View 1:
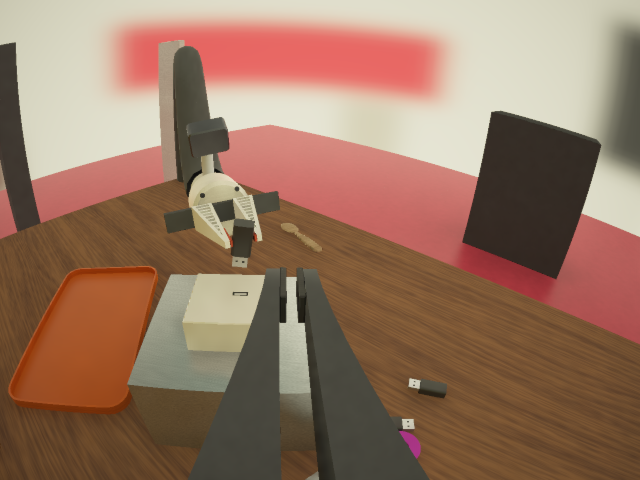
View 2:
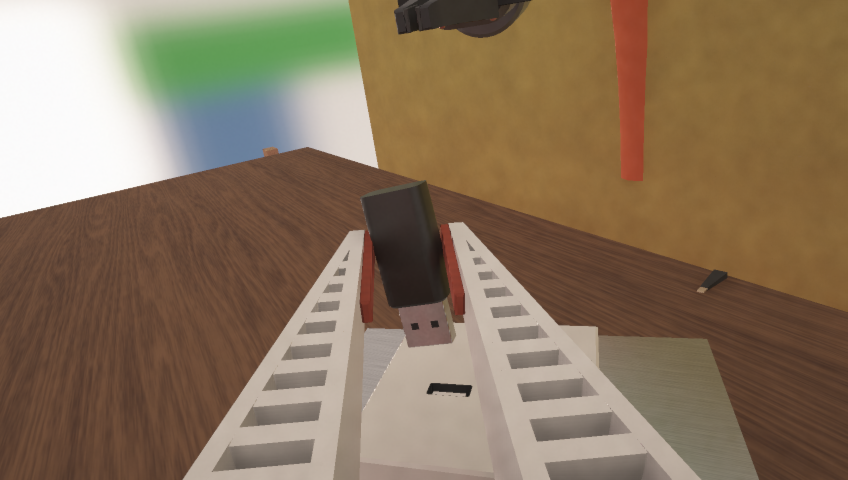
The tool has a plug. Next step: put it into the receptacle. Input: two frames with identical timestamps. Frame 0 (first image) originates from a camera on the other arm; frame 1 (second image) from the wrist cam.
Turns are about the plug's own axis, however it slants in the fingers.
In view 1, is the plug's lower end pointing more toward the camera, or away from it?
away

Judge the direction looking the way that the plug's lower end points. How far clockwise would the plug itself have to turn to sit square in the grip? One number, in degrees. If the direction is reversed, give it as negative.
-18.7
